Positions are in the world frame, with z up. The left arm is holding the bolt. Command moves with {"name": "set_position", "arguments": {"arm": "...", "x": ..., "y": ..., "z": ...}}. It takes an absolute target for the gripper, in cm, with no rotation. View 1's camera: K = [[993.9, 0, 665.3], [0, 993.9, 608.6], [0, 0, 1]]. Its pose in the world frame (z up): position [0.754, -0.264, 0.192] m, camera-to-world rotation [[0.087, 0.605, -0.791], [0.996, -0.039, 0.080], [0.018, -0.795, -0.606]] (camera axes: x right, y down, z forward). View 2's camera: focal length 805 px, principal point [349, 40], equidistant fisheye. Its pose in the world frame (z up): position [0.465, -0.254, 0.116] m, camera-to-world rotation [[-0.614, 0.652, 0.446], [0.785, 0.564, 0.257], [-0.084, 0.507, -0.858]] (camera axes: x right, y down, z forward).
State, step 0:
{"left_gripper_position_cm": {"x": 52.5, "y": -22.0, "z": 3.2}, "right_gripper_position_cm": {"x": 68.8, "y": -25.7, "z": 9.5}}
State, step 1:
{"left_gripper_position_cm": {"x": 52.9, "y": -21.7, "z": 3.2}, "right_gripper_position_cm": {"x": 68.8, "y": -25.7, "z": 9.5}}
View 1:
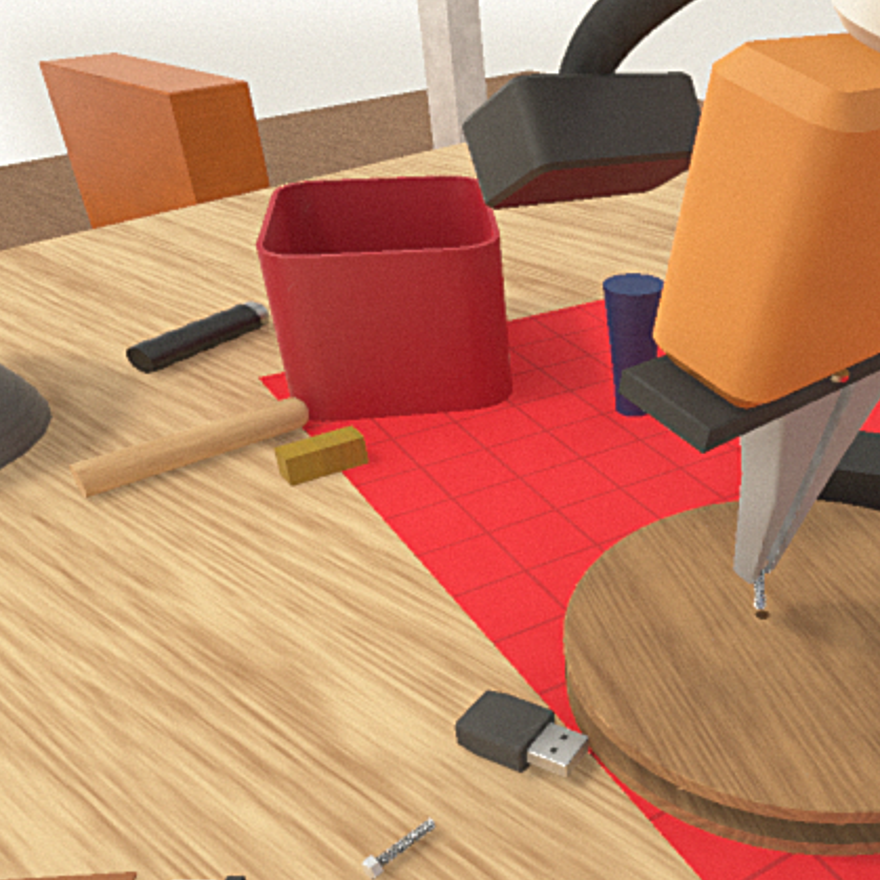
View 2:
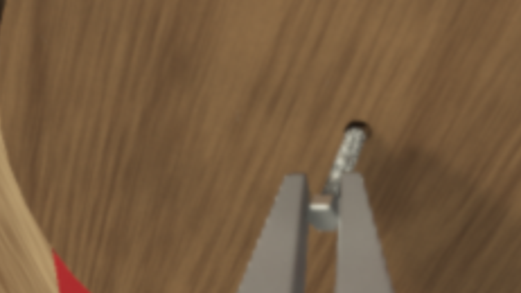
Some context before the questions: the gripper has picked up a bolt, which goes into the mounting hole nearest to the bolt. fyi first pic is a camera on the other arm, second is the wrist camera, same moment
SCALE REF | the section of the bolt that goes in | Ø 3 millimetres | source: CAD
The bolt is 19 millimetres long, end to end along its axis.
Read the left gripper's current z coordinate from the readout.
3.2 cm
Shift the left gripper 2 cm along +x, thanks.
{"name": "set_position", "arguments": {"arm": "left", "x": 54.9, "y": -21.7, "z": 3.2}}
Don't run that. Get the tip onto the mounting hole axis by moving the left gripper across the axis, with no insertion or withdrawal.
{"name": "set_position", "arguments": {"arm": "left", "x": 53.0, "y": -21.6, "z": 3.2}}
